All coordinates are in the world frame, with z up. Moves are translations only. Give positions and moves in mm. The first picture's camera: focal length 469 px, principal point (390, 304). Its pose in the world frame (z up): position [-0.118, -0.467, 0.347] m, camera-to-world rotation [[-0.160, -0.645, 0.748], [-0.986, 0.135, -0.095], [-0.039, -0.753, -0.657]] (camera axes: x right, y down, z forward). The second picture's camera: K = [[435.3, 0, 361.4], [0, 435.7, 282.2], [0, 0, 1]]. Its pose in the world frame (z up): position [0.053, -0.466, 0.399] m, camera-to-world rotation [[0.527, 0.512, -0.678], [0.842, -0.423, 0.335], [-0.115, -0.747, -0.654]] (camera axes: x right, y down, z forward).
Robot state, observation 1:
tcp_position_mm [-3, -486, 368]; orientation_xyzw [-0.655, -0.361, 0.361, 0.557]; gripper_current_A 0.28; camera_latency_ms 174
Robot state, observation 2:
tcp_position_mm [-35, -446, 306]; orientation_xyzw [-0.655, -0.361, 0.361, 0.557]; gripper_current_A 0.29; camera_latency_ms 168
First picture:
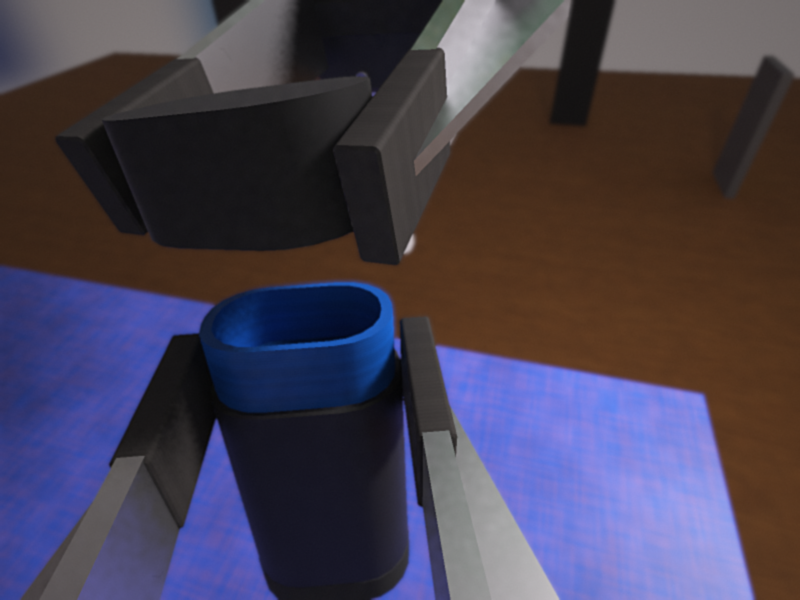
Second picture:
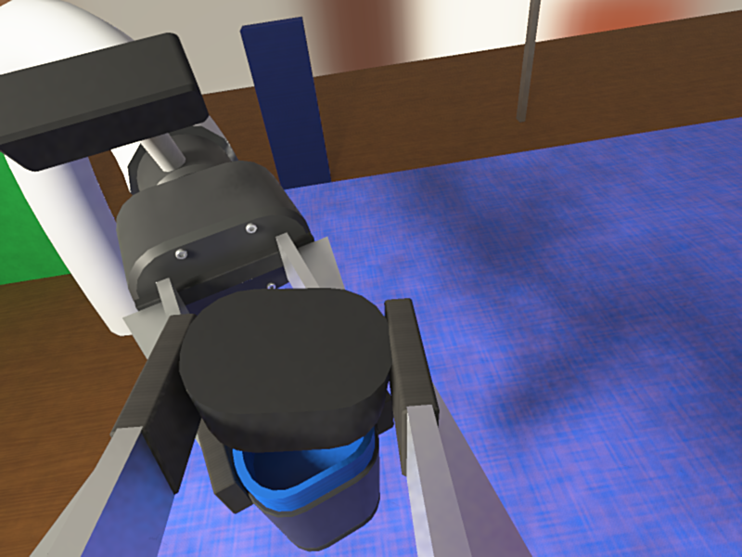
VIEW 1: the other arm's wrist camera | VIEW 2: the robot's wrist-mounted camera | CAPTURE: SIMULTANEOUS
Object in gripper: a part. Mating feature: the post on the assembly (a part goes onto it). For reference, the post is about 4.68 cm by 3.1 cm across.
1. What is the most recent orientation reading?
[-0.655, -0.361, 0.361, 0.557]
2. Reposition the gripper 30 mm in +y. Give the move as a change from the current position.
[0, 30, 0]
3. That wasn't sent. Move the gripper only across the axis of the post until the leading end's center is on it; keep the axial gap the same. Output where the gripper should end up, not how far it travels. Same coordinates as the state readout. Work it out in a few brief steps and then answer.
Now at [-35, -446, 306]
Move by [3, -2, -1]
x: -35 + 3 = -32
y: -446 - 2 = -448
z: 306 - 1 = 305
Answer: [-32, -448, 305]
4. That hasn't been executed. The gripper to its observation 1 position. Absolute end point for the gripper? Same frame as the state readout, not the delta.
[-3, -486, 368]
